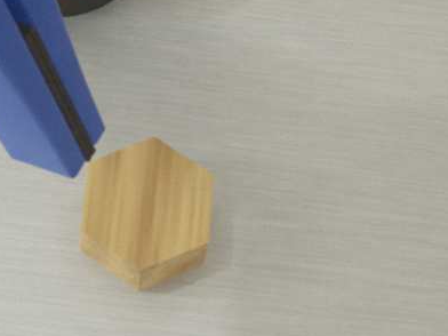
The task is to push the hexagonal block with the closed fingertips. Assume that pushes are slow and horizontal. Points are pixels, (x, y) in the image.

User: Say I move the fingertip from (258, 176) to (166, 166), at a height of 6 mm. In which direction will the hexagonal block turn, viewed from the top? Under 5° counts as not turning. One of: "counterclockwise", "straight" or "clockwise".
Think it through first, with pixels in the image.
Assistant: In the image, it goes mostly left.
The center of mass is at (146, 213).
The push's line passes above the center of mass.
Pushing left, above the center of mass, turns it counterclockwise.
Answer: counterclockwise
